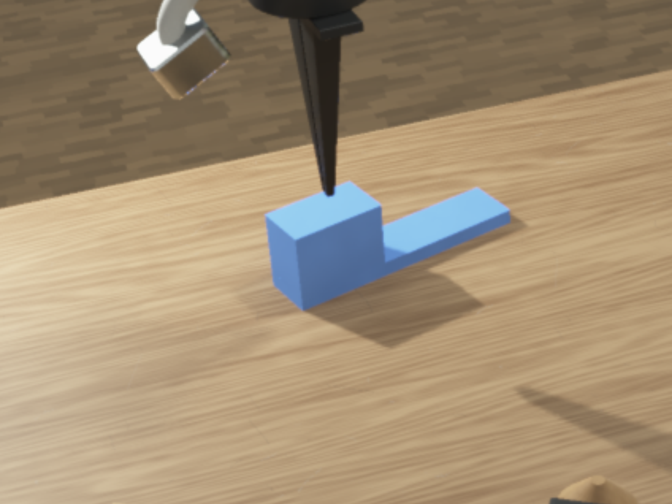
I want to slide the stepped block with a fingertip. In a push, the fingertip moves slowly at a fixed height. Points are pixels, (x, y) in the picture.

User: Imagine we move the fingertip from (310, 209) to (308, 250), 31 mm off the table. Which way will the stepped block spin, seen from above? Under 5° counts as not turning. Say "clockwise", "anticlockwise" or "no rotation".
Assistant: anticlockwise

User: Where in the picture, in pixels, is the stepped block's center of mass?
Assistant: (352, 241)
